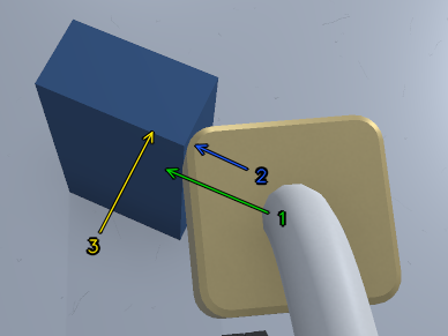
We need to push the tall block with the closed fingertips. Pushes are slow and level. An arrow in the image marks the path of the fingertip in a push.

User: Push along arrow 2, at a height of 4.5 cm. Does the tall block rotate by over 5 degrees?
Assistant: Yes.
